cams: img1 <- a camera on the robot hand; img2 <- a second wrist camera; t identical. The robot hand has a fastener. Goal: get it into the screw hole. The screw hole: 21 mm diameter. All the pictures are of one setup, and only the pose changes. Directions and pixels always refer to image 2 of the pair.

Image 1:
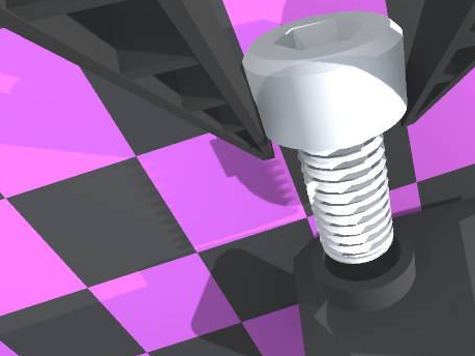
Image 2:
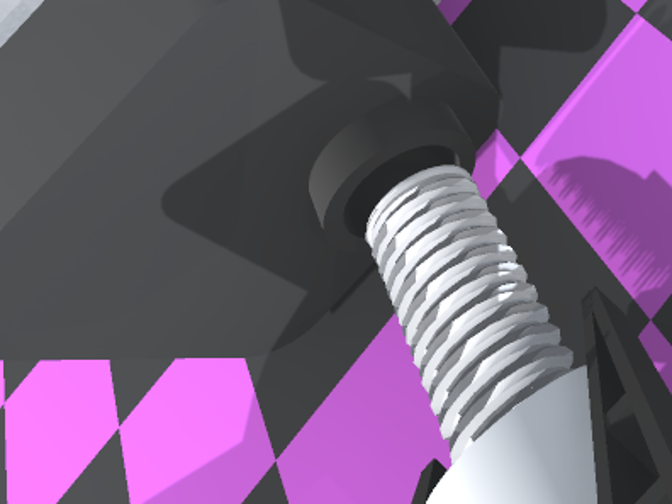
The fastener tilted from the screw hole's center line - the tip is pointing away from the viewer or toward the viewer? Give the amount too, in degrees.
2 degrees away

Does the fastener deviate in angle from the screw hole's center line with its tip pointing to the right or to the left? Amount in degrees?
1 degree right

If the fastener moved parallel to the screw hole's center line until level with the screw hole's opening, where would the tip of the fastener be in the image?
(414, 194)

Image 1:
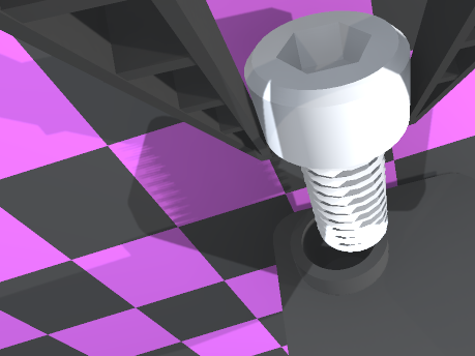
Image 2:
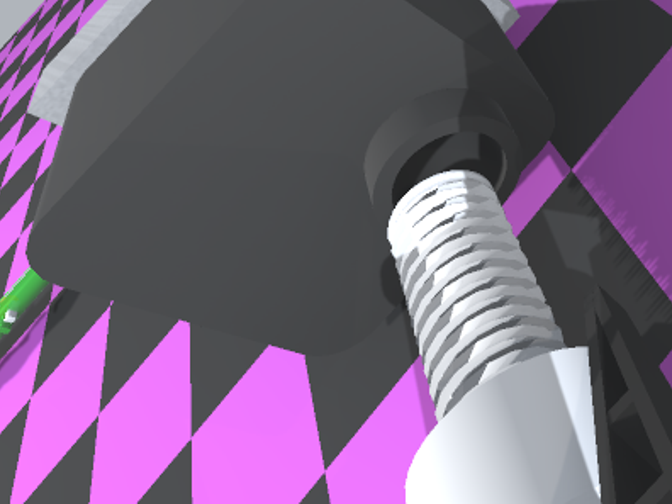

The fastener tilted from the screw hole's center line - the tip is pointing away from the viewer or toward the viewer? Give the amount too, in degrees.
0 degrees

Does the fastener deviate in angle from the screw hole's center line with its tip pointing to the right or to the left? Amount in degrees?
0 degrees

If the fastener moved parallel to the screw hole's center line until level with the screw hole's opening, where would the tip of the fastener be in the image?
(439, 205)
